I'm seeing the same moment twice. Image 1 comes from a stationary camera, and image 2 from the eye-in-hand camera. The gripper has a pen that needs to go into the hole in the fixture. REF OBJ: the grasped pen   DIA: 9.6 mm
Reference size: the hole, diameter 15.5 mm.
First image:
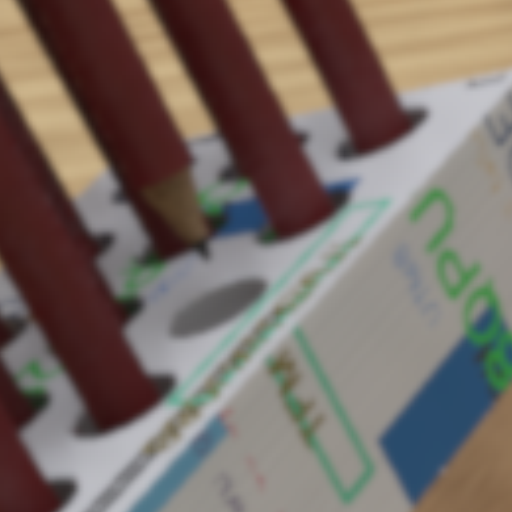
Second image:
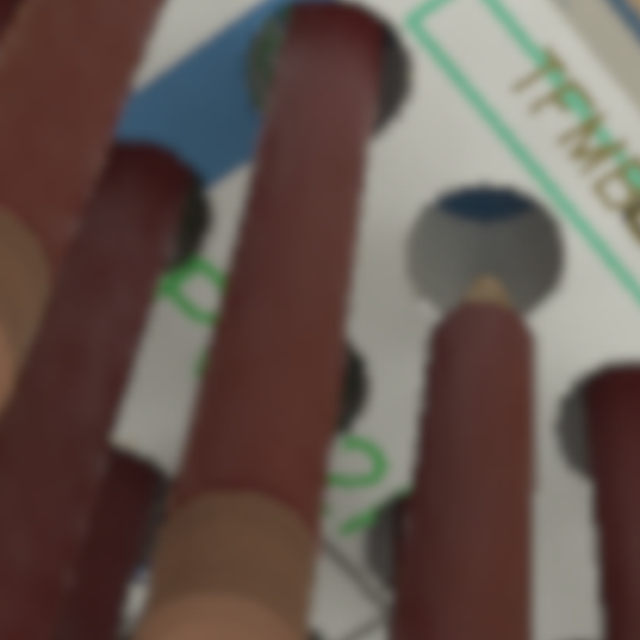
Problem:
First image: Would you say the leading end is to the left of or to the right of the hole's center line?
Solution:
Right
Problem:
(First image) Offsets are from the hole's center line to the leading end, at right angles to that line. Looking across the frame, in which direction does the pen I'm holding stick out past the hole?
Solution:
To the right.
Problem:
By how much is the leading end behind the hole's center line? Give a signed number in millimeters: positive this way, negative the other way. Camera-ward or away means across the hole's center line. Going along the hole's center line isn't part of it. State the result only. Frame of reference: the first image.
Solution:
0.0
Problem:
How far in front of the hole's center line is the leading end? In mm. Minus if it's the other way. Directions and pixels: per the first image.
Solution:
0.0
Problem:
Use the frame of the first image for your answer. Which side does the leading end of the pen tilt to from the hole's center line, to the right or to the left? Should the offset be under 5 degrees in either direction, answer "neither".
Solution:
neither
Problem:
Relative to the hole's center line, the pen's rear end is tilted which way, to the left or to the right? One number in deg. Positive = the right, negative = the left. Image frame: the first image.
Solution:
1
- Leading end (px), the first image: [208, 259]
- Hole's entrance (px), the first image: [217, 305]
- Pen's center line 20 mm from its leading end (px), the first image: [141, 131]
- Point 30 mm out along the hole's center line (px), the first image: [114, 119]
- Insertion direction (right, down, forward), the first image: [0.39, 0.79, 0.47]
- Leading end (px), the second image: [487, 273]
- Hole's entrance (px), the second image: [485, 257]
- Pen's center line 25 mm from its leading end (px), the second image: [477, 421]
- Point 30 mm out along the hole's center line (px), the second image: [484, 438]
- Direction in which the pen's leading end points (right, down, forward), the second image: [0.05, -0.31, 0.95]
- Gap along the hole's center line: 6.5 mm
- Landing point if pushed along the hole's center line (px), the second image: [487, 238]
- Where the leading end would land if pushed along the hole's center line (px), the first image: [229, 299]
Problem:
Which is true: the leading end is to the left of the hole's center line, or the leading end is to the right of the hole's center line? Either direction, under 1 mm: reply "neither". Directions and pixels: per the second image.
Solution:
neither
